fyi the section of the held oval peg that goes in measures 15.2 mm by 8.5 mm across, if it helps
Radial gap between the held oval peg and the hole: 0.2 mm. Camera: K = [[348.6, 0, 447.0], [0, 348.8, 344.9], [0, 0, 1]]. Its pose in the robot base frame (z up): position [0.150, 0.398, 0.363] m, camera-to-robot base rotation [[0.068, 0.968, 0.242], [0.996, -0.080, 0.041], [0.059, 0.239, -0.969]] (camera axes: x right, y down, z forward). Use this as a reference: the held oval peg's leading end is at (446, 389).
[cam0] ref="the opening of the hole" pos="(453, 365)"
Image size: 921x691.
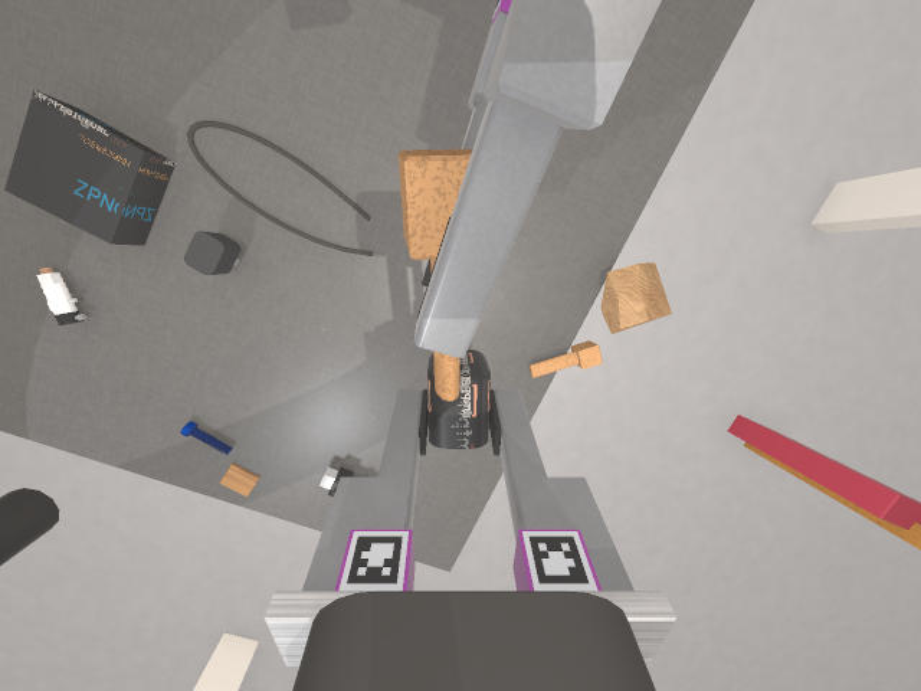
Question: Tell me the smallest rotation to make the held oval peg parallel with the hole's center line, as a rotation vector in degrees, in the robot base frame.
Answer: [-1, -16, -1]
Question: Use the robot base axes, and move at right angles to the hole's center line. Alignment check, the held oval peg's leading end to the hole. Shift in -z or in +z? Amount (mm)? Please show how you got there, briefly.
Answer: Move right ≈ 2.4 mm, along [0.07, 1.00, 0.07]
Move away from the camera ≈ 31.0 mm, along [-0.04, 0.07, -1.00]
z: 2.4 × 0.07 + 31.0 × -1.0 = -30.8 mm
So: 30.8 mm -z
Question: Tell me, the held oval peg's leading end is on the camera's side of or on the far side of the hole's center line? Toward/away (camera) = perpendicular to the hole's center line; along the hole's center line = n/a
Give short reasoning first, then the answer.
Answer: Tip at (446, 389), hole at (453, 365)
Gap along the axis ≈ 2.0 mm
Pushed straight in, it lands at (446, 394)
Its miss has a component of 28.7 px towards the camera
Scale that way ≈ 0.93 px/mm
Offset = 28.7 / 0.93 = 30.9 mm
So: camera's side
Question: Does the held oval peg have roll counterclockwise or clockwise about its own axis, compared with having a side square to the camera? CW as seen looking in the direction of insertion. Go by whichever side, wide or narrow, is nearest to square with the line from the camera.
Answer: counterclockwise
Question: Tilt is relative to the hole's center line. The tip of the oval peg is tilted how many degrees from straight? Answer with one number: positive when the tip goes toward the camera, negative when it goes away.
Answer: -17°
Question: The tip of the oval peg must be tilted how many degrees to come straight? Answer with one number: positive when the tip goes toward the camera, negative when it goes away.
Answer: +17°
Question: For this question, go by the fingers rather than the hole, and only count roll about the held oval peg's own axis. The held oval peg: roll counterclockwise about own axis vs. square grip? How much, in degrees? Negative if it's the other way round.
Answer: 10
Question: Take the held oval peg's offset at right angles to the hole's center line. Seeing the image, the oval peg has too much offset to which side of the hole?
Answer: The left
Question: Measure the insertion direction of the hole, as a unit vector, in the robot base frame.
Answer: [1.00, -0.06, -0.04]
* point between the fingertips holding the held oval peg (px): (440, 306)
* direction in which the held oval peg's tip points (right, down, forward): [0.01, 0.84, 0.54]
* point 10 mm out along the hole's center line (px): (453, 343)
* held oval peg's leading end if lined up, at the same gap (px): (453, 361)
